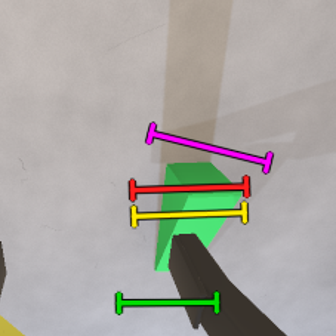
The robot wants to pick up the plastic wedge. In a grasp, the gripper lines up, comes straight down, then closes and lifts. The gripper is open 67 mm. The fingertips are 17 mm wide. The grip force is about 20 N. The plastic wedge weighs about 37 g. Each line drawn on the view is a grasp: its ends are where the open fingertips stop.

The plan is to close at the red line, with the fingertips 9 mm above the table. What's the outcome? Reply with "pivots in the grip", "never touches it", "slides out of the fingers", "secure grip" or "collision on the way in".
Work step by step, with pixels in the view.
Open fingertips: (132, 190) and (246, 186)
Way in: clear.
The fingers overlap it by 25 mm from their tips.
Width at the pads: 25 mm
Once gripped, the pads press on it head-on.
Weight: about 37 g
Center of mass: (189, 216), 18 mm horizontally from the middle of where it's gripped
The pads can hold that.
Answer: secure grip
